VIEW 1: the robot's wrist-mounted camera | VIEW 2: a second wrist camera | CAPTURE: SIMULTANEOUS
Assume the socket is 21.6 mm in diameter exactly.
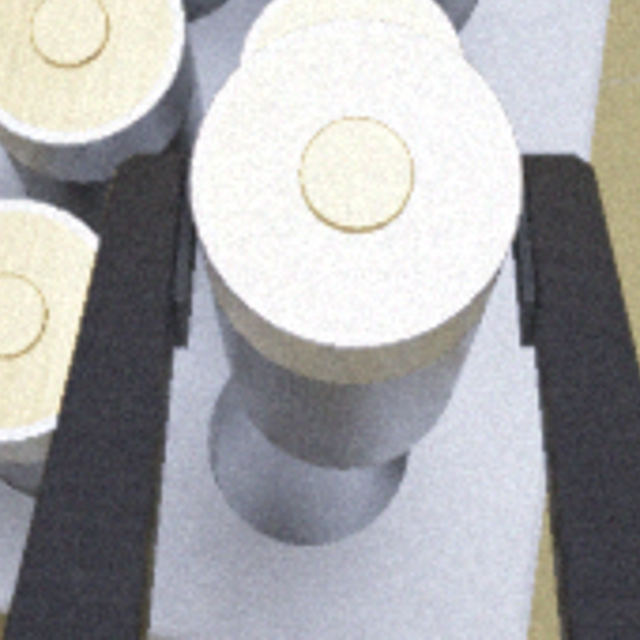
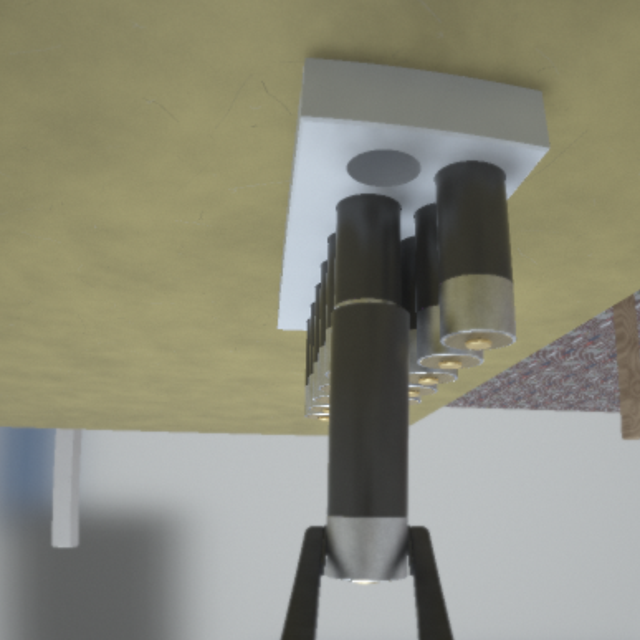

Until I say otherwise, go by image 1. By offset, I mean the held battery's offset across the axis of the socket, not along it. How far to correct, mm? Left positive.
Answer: 3.7 mm

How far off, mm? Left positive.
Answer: -3.7 mm

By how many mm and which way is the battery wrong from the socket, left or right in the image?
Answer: 3.7 mm right

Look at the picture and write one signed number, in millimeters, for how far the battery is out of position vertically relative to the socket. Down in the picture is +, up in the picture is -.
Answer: -2.8 mm

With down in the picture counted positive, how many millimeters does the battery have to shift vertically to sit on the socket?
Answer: 2.8 mm

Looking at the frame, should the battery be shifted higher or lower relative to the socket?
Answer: Lower
